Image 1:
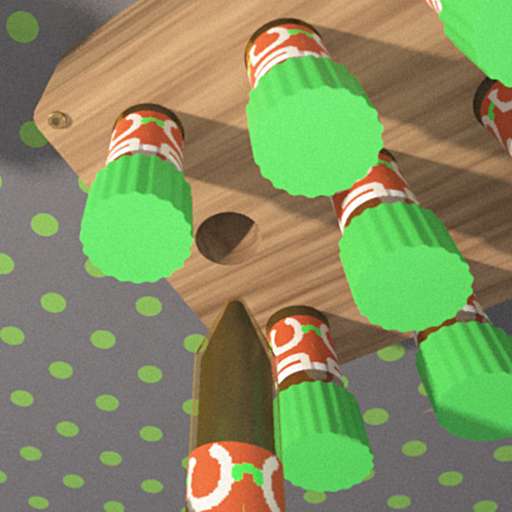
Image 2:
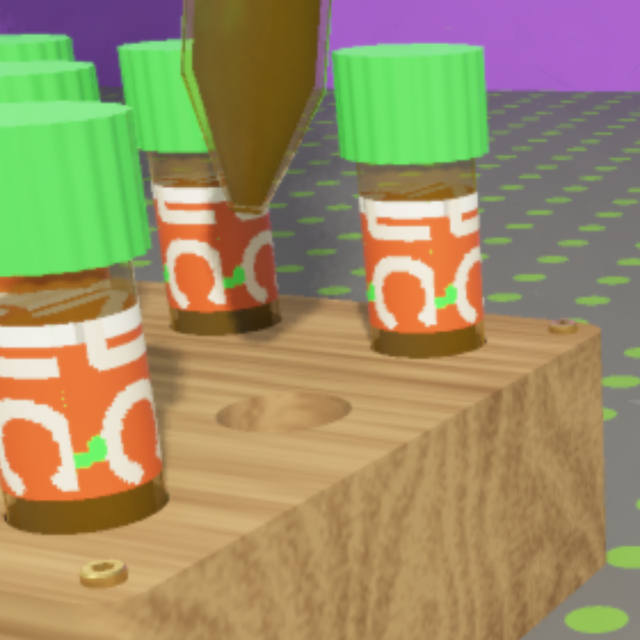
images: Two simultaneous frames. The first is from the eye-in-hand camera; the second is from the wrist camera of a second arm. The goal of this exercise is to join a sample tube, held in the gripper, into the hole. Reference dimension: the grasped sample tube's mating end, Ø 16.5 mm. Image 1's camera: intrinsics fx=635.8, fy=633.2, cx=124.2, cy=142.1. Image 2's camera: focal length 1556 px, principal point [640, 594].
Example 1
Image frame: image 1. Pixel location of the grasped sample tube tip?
[235, 302]
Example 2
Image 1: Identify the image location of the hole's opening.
[228, 239]
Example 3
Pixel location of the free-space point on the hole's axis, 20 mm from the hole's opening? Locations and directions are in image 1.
[233, 291]
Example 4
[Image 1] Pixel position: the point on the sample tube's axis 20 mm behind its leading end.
[235, 383]
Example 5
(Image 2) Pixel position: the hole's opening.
[284, 411]
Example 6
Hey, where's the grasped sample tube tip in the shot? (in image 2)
[246, 210]
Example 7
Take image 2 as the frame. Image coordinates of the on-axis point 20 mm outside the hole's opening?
[266, 254]
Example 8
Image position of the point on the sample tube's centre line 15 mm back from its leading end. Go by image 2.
[253, 81]
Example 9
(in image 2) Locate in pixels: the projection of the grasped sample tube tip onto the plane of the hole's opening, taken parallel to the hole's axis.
[270, 414]
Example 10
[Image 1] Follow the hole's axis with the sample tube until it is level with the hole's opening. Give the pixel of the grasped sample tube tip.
[229, 233]
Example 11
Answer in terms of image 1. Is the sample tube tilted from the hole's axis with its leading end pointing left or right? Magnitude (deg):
Right, 4°
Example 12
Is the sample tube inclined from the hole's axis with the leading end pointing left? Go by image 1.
No
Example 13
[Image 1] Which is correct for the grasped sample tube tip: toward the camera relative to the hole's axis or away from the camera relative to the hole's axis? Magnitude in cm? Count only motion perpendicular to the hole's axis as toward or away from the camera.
Toward, 0.18 cm
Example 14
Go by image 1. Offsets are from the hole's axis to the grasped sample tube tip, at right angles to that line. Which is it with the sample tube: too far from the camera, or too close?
Too close to the camera, 1.8 mm.
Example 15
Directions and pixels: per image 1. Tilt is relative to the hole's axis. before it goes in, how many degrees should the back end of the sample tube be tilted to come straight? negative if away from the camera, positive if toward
+8°
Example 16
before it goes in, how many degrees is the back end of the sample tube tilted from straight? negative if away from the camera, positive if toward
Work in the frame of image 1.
-8°
